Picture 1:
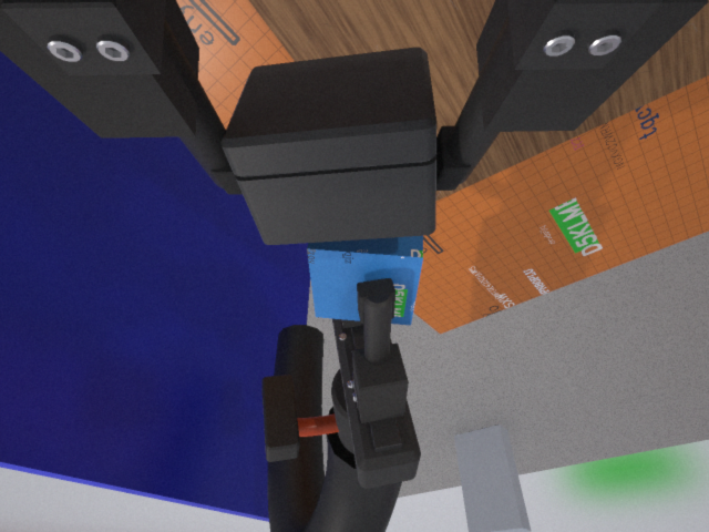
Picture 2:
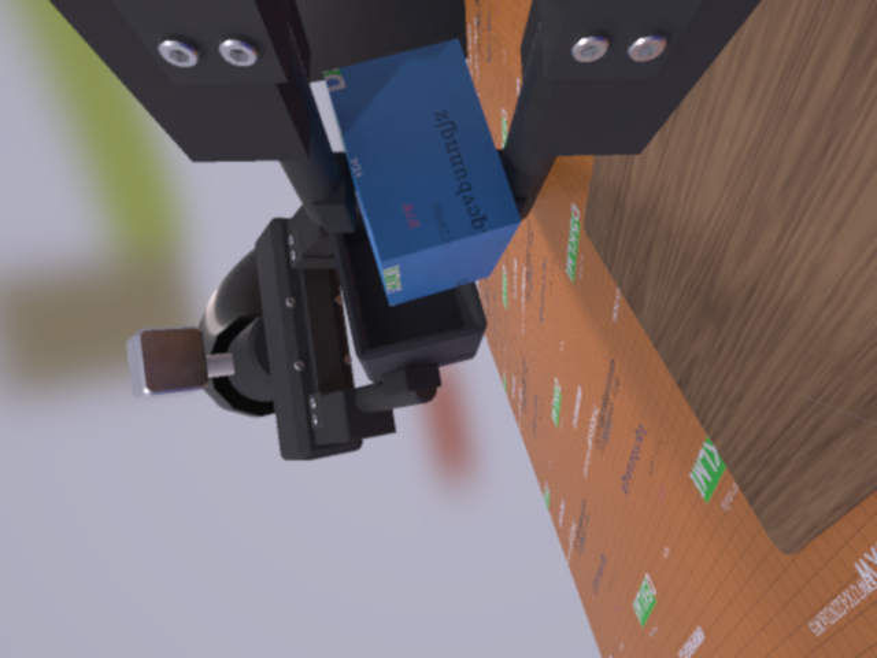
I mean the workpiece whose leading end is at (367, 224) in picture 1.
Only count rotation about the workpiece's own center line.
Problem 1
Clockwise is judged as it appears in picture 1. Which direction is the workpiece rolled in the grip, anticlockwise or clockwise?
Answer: Clockwise
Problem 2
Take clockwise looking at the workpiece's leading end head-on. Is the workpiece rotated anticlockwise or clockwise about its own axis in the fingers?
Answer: Clockwise
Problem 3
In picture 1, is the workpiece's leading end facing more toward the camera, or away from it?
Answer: Toward
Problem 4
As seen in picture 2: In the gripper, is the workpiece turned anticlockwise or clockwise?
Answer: Anticlockwise
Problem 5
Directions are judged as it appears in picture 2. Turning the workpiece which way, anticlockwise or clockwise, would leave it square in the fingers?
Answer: Clockwise
